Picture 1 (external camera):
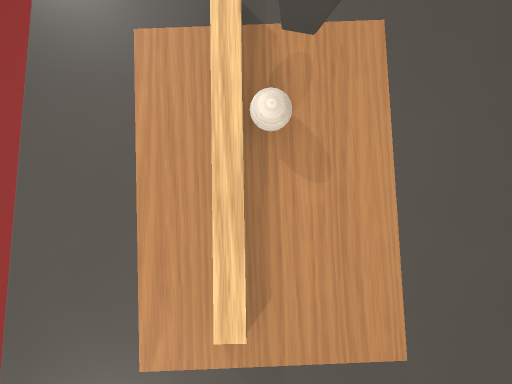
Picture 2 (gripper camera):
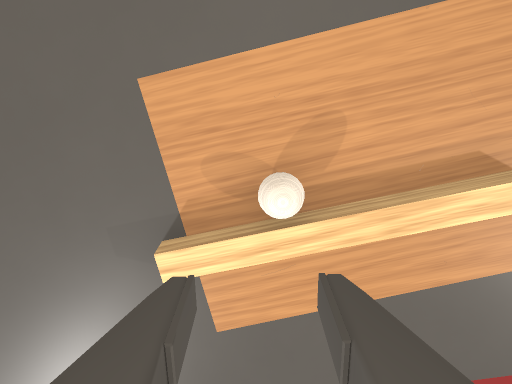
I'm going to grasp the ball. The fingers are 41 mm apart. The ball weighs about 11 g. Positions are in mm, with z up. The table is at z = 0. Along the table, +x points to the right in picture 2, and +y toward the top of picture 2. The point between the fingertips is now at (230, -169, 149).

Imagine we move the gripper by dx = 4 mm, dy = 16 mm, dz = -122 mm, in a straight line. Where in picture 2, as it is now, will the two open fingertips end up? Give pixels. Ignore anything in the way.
(230, 168) and (292, 167)

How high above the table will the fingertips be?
26 mm

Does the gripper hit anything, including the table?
No.

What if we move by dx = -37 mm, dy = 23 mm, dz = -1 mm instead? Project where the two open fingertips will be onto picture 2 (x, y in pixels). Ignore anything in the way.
(77, 226) and (206, 224)

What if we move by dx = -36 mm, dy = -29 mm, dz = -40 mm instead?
(135, 300) and (222, 298)

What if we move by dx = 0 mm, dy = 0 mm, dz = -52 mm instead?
(213, 231) and (298, 230)

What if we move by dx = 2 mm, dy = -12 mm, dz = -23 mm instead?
(212, 285) and (311, 284)

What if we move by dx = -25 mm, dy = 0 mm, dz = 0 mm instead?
(122, 292) and (244, 290)

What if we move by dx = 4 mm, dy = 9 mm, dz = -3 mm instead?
(208, 263) and (329, 261)

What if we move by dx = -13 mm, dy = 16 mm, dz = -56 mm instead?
(186, 197) and (271, 195)
